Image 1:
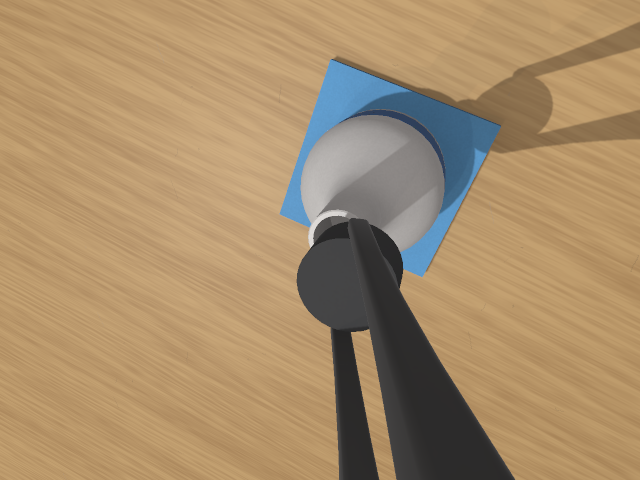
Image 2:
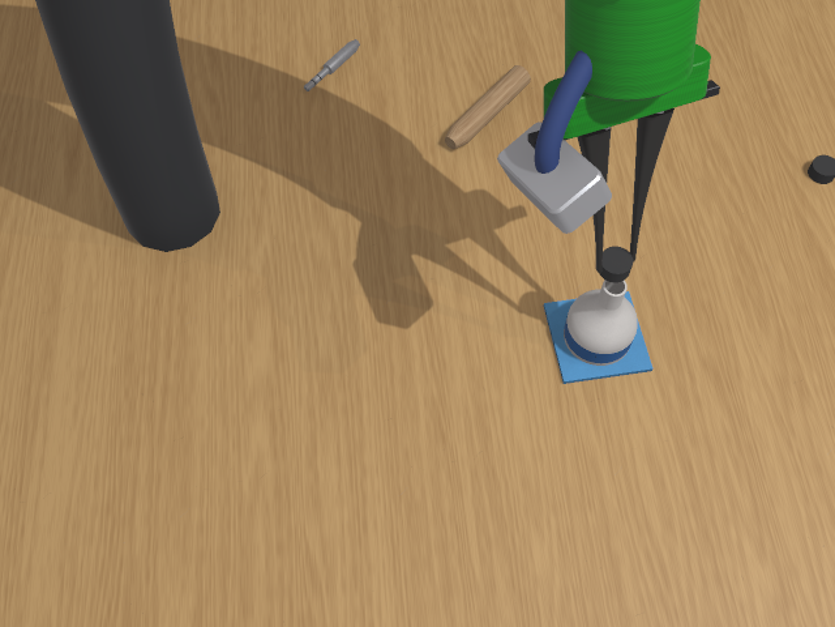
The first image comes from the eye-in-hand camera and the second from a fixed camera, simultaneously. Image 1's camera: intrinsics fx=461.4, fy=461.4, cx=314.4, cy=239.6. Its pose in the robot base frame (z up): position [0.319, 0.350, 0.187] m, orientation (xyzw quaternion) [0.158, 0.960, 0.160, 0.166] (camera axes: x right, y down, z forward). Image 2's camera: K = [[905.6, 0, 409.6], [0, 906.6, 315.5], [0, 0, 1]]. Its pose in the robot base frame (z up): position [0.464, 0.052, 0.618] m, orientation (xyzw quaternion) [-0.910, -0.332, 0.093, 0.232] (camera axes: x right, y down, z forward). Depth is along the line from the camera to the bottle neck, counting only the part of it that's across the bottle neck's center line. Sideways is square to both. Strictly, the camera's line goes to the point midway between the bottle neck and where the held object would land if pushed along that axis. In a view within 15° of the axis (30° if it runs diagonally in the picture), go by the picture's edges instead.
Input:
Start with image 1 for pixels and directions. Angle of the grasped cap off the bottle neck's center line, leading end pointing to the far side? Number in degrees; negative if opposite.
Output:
0.9
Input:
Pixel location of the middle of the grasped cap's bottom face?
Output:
(356, 265)
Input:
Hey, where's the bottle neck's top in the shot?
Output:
(338, 240)
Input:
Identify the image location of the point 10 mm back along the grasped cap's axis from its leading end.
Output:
(347, 283)
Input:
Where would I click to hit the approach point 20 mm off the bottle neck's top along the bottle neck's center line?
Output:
(318, 273)
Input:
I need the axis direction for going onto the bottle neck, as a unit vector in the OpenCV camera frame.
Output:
[0.27, -0.36, 0.89]
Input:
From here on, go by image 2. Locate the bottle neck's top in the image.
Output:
(615, 285)
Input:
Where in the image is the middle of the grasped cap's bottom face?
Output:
(613, 269)
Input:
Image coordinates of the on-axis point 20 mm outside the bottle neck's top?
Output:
(620, 270)
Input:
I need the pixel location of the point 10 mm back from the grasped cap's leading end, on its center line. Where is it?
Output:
(616, 261)
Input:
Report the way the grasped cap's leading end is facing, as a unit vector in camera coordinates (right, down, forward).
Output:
[0.03, 0.48, 0.88]
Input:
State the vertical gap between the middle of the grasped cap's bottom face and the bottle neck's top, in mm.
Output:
11.3 mm
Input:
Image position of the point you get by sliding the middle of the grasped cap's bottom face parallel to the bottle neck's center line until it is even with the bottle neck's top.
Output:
(610, 277)
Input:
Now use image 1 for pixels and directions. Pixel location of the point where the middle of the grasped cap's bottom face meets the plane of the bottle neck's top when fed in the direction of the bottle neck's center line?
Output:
(364, 247)
